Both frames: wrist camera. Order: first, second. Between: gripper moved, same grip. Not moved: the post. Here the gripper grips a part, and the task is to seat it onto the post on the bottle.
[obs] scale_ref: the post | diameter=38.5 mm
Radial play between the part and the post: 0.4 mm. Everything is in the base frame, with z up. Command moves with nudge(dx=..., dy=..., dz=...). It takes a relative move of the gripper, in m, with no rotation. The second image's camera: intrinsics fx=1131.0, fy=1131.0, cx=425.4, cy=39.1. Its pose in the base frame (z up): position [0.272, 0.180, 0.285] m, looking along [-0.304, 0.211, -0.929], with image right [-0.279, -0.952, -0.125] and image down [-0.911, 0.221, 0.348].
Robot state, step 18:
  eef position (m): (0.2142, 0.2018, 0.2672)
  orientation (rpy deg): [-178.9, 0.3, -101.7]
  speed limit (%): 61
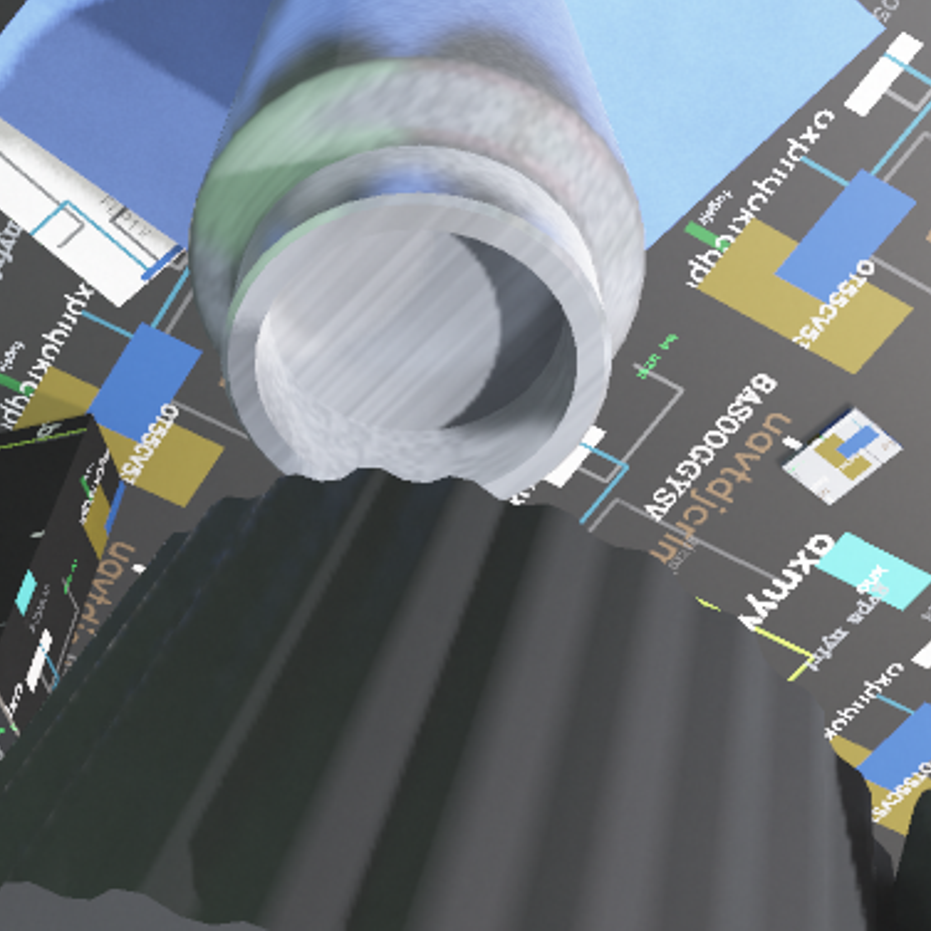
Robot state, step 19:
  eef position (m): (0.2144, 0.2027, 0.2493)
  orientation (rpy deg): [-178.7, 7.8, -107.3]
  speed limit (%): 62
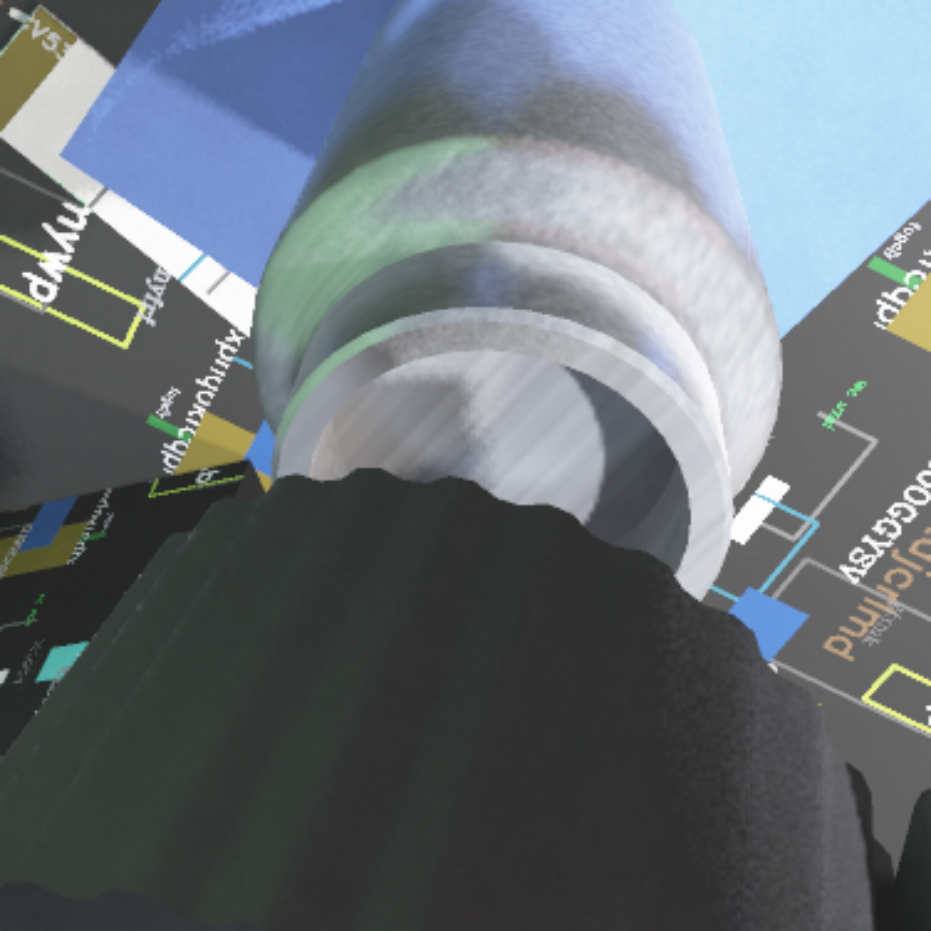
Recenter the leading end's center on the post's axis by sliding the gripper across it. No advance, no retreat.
nudge(dx=-0.0062, dy=0.0019, dz=0.0000)

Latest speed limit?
62%

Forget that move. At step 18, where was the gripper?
(0.2142, 0.2018, 0.2672)
